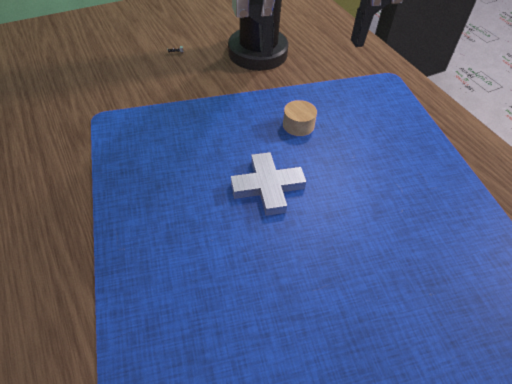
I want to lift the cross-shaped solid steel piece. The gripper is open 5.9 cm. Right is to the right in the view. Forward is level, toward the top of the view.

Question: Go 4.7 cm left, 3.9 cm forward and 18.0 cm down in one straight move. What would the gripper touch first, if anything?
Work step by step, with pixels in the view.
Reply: Path of the gripper's tip: [312, 47] to [242, 177]
Height above the table: 20.5 cm to 2.5 cm
Nothing is in the way.
Answer: Nothing
